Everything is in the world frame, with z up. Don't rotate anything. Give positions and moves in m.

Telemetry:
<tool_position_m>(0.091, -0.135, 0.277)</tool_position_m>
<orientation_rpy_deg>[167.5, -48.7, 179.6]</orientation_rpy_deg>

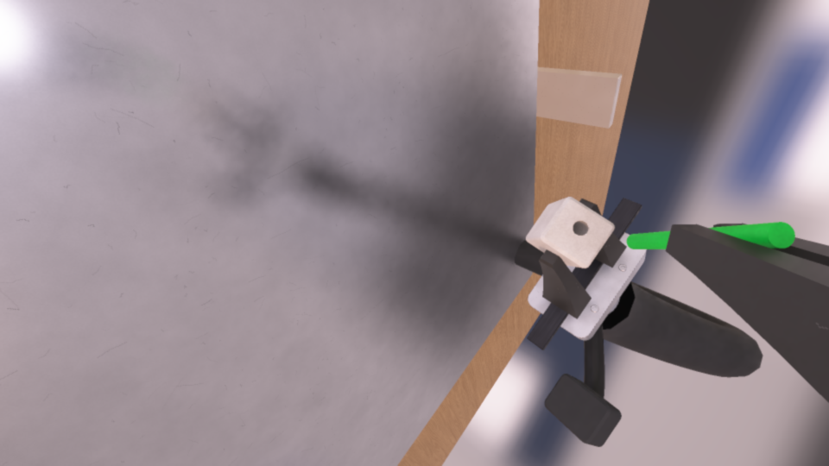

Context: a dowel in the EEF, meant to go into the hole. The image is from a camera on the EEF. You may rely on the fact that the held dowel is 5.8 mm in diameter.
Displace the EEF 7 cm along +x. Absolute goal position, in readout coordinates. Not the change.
(0.161, -0.135, 0.277)
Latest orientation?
[167.5, -48.7, 179.6]
